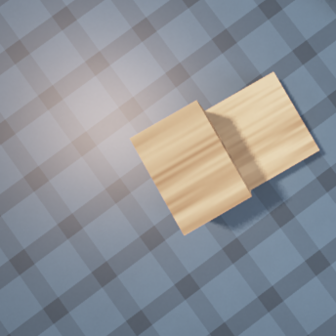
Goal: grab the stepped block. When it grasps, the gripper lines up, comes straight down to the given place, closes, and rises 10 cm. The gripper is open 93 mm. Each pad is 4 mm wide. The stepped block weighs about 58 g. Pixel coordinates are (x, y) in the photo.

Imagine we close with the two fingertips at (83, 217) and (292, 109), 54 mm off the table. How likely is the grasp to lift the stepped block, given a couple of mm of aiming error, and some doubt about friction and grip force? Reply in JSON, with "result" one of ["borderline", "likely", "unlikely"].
{"result": "unlikely"}
